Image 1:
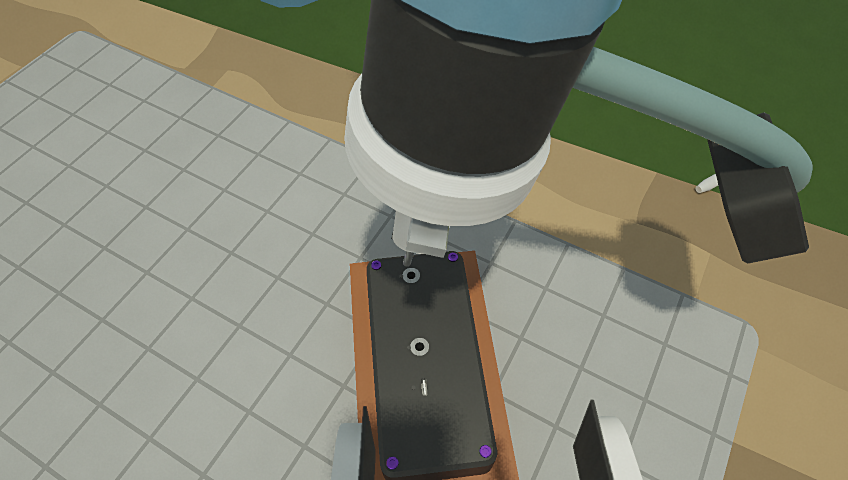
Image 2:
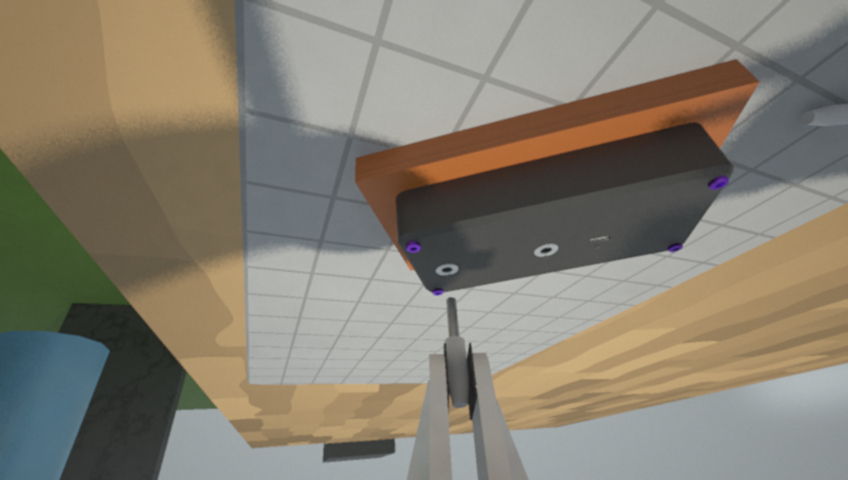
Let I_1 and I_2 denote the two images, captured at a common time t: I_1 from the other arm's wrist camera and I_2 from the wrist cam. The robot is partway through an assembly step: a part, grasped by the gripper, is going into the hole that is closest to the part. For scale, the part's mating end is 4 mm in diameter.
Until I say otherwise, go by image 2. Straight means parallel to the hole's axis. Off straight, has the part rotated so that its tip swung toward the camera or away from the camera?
Away from the camera
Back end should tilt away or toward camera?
away
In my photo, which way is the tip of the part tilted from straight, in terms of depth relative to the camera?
Away from the camera
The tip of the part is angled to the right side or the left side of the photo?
It is angled to the right side.
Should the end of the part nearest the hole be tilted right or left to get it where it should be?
left
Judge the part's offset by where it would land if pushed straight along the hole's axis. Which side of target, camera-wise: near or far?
Far.
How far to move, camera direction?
2.0 mm toward the camera.
